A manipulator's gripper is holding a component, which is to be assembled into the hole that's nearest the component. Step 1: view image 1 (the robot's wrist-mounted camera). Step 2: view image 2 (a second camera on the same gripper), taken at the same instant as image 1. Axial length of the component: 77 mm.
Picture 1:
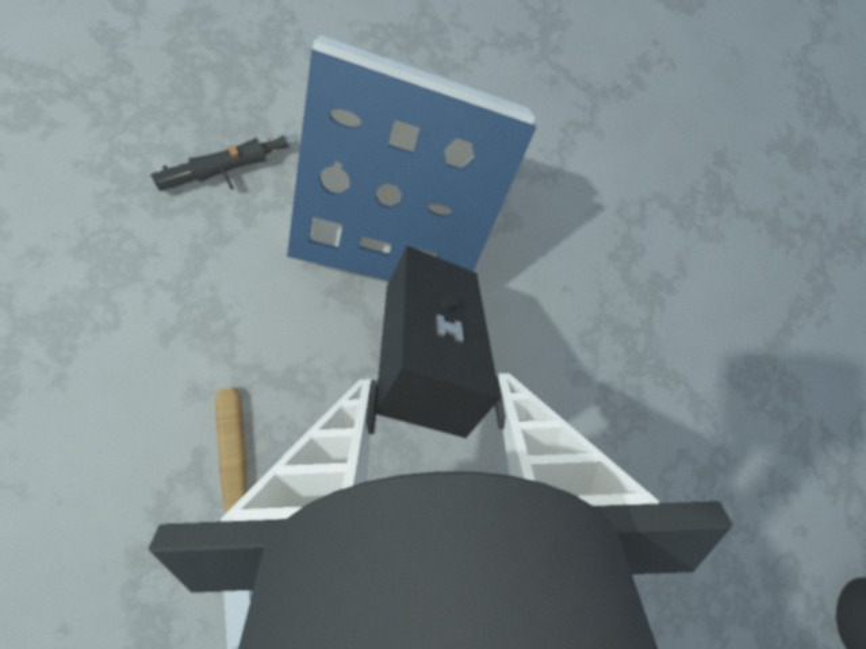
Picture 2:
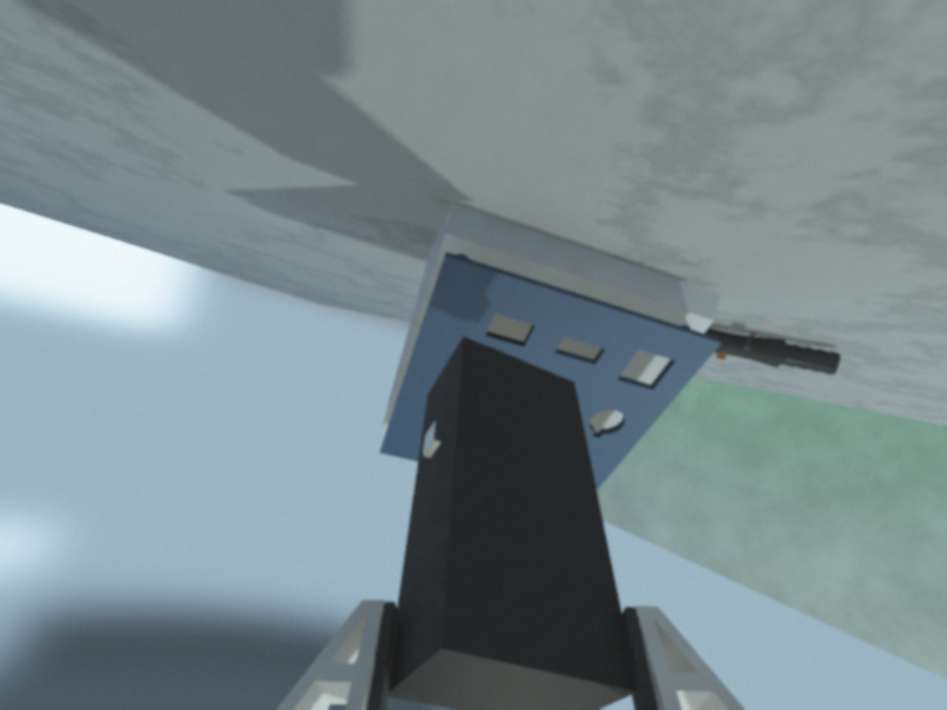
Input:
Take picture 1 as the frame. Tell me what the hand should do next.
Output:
Roll the component 8° counterclockwise, as seen from its rear end. Shift the component 3 mm left and 3 mm to the far side. Then slide it straight in.

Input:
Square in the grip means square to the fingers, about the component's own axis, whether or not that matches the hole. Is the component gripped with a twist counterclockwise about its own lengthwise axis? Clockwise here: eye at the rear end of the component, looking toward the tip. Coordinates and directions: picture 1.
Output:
No

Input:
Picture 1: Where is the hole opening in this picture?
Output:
(423, 258)

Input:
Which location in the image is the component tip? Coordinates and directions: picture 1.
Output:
(430, 266)

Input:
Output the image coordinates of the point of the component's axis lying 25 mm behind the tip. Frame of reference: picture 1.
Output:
(432, 300)

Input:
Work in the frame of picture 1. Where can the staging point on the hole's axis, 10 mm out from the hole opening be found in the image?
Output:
(423, 270)

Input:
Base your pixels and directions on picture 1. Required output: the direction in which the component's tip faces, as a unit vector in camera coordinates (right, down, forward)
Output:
[-0.03, -0.64, 0.77]

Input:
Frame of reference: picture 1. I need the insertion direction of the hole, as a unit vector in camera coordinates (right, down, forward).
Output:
[-0.03, -0.64, 0.77]

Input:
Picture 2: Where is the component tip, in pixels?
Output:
(499, 362)

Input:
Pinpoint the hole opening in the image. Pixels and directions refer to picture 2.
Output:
(509, 330)

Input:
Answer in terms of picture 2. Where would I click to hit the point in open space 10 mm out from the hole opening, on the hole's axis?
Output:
(511, 352)

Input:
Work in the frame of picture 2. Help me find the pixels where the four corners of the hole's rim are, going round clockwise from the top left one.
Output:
(495, 313), (535, 325), (524, 347), (485, 335)

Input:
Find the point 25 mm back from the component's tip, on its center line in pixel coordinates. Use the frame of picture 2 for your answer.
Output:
(500, 431)

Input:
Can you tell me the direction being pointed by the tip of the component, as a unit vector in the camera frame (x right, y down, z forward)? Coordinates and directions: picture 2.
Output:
[0.02, -0.63, 0.78]

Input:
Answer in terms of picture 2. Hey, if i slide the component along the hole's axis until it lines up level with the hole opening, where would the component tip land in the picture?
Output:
(498, 338)

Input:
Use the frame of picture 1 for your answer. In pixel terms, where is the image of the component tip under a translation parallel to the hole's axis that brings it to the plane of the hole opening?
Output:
(430, 253)
